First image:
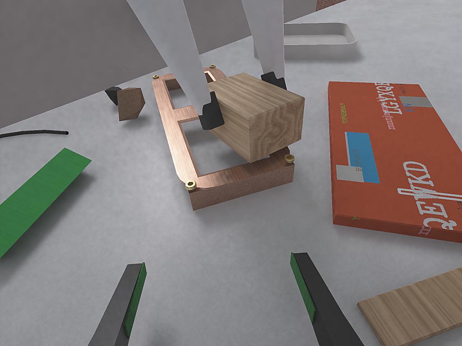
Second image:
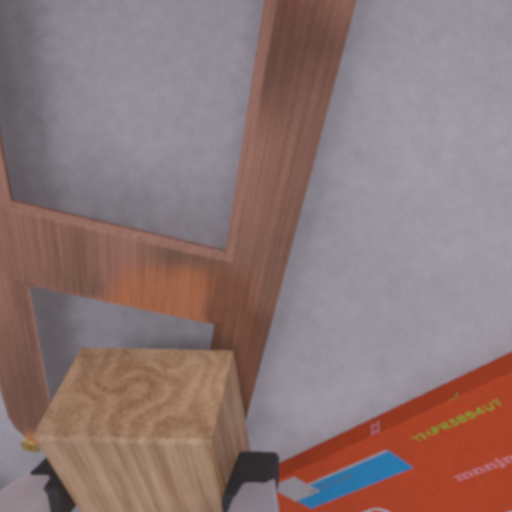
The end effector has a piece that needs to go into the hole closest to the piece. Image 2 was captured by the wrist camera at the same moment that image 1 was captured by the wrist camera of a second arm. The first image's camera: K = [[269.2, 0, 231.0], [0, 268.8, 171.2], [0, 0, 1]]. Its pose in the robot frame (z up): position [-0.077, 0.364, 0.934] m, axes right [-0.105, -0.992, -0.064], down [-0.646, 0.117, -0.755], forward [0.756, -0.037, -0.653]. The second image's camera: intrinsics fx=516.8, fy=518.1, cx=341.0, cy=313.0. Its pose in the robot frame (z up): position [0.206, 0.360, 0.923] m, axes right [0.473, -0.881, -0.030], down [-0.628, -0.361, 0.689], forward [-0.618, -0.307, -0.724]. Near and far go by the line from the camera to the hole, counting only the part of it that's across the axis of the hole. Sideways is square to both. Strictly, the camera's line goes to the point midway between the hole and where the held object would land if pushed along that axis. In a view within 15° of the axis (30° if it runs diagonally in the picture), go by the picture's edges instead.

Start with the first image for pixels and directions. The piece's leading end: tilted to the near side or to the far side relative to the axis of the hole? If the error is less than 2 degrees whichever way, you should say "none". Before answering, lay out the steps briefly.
If it were straight, the piece would be seen about 57° from end-on
It's seen about 60° from end-on
Its back end leans 60 - 57 = 3° to the far side, so its leading end points to the near side
So: Near side
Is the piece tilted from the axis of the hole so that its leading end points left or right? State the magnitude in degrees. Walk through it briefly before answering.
Leading end at x=247, y=132
20 mm back along its center line: x=246, y=104
If it were straight, that would be at x=246, y=104
The difference has a component of 0.4 px left
At about 1.64 px/mm, that's 0.4 / 1.64 = 0.2 mm
Its back end leans asin(0.2 / 20) = 1° that way, so its leading end points right
So: Right, 1 degree
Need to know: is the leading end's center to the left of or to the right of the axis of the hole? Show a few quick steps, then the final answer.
Leading end at x=247, y=132, hole at x=220, y=136
Gap along the axis ≈ 2.6 mm
Pushed straight in, it lands at x=247, y=136
Its miss has a component of 26.8 px right
Scale that way ≈ 1.5 px/mm
Offset = 26.8 / 1.5 = 17.9 mm
So: Right
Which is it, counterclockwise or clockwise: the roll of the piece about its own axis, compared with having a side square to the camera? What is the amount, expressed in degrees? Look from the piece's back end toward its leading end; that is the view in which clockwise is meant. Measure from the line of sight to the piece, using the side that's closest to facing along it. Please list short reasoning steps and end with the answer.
Across its leading end, its midline runs from x=224, y=142 to x=269, y=123
Square to the camera, that would run from x=219, y=134 to x=275, y=131
So it's rolled about 35° counterclockwise
So: Counterclockwise, 35 degrees
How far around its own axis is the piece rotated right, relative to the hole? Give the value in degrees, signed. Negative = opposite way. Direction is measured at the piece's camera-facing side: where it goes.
+15
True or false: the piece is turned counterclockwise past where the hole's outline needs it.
True
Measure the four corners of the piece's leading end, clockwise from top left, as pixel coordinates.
x=202, y=125, x=245, y=110, x=298, y=140, x=250, y=163
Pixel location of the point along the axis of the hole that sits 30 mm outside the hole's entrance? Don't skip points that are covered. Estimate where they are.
x=216, y=94
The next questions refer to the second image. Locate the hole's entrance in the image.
x=123, y=387
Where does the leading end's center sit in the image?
x=180, y=418
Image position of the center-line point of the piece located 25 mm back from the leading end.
x=155, y=498
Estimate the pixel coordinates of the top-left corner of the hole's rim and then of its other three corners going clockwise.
x=25, y=287, x=213, y=326, x=193, y=457, x=53, y=434
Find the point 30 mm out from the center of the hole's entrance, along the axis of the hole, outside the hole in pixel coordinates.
x=81, y=487
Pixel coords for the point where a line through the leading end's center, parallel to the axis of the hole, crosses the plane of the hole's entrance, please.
x=182, y=410
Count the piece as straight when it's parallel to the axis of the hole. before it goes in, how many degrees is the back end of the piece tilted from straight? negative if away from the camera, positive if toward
+3°
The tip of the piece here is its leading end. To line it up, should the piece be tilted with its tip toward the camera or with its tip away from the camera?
Tilt it 3° with its tip toward the camera.
